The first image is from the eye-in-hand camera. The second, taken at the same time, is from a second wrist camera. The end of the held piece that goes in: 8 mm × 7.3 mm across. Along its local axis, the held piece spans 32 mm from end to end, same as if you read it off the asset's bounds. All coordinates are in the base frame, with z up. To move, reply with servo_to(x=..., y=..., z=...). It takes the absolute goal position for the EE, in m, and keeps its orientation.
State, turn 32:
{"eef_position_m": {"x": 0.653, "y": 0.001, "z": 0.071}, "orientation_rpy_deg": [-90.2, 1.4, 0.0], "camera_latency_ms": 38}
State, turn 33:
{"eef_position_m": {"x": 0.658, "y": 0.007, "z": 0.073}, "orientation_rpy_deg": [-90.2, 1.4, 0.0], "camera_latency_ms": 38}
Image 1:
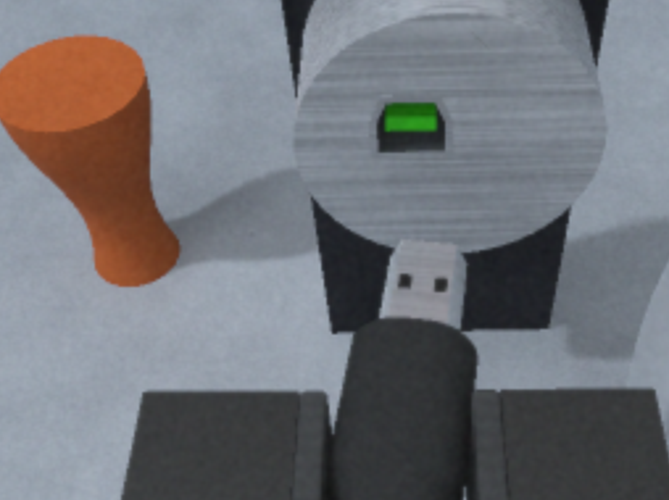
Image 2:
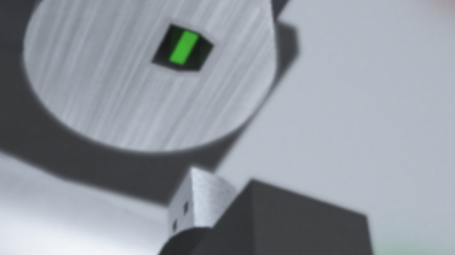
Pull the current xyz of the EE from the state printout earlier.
{"x": 0.658, "y": 0.007, "z": 0.073}
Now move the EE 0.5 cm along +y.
servo_to(x=0.658, y=0.012, z=0.073)
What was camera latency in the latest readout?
38 ms
